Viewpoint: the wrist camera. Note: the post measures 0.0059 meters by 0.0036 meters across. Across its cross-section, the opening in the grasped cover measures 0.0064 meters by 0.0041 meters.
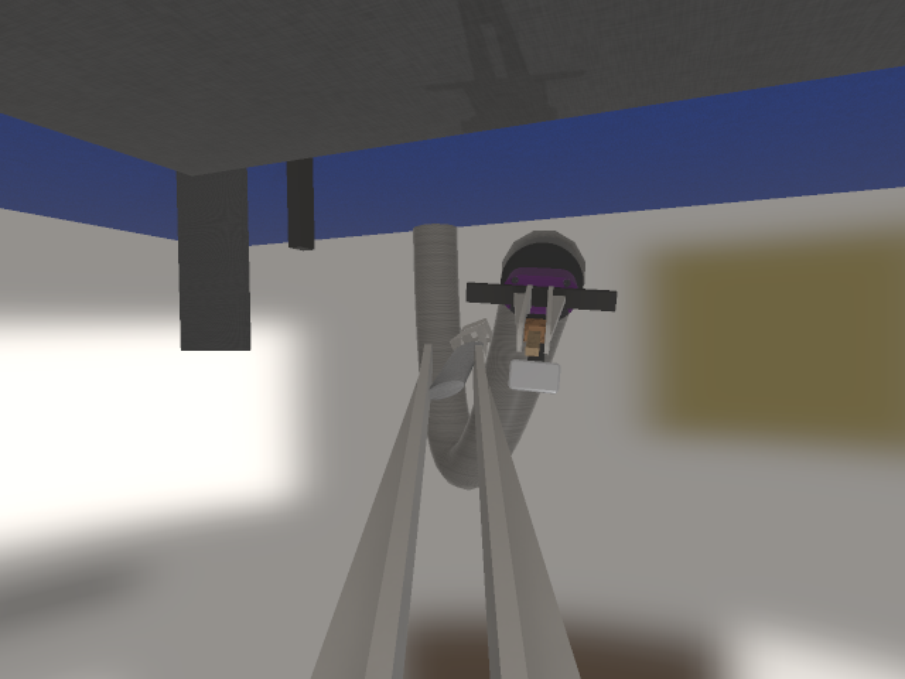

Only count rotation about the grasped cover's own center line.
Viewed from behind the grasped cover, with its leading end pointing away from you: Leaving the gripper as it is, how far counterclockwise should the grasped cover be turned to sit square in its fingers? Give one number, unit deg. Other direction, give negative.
-24
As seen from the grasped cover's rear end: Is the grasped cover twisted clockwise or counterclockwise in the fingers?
counterclockwise
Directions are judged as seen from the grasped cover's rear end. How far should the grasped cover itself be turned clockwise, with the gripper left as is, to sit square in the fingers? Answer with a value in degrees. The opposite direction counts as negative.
24
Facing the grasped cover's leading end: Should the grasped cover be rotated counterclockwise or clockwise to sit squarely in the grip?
counterclockwise
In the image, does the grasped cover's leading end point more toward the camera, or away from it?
away
